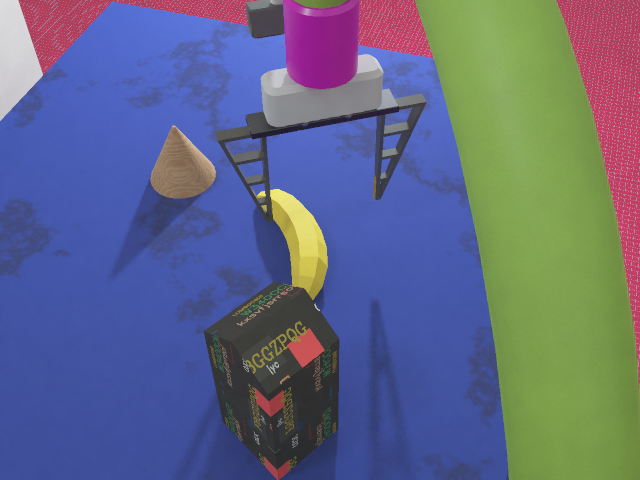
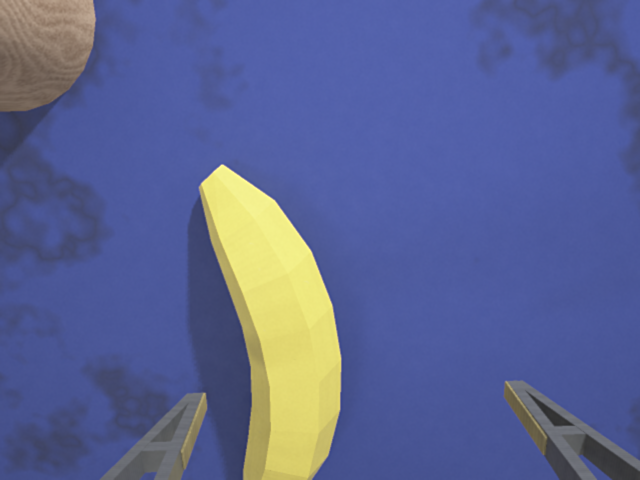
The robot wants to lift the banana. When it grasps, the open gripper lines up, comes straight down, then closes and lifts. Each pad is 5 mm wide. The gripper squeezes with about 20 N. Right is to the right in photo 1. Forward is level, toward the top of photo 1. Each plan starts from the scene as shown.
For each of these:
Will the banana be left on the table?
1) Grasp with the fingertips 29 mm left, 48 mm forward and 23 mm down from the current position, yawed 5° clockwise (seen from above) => Yes.
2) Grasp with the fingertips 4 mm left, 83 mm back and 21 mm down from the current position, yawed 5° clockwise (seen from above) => Yes.
